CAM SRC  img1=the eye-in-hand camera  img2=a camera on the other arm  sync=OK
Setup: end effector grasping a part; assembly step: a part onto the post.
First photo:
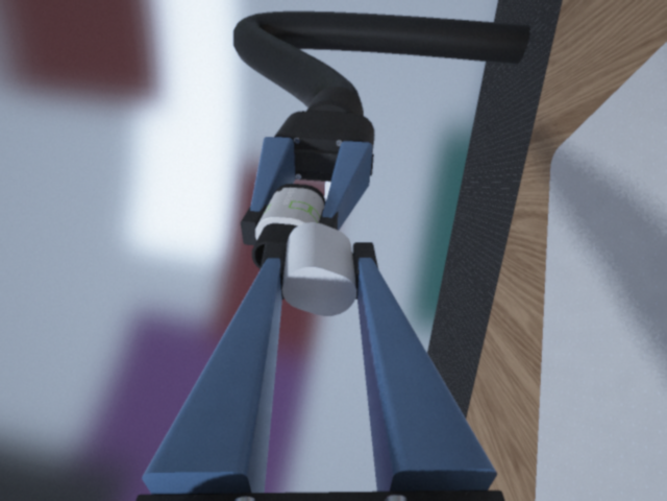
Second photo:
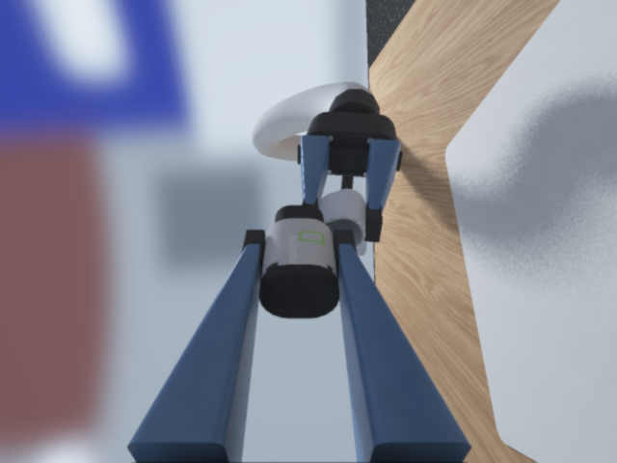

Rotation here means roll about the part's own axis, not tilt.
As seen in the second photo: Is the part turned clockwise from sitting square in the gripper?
No

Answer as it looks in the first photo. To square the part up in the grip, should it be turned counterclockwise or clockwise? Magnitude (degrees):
Counterclockwise, 24.7°

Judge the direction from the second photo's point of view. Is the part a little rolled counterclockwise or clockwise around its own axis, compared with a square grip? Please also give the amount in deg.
Counterclockwise, 24.7°
